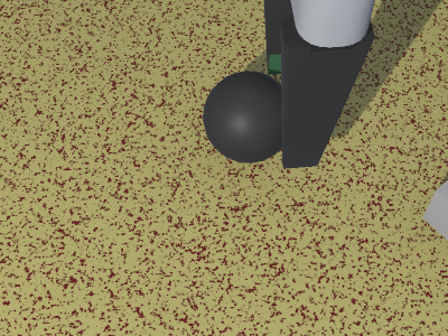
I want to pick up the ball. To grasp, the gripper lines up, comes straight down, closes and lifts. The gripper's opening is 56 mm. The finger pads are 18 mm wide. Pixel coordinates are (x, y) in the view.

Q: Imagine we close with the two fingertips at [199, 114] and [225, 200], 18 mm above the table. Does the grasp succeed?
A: No.
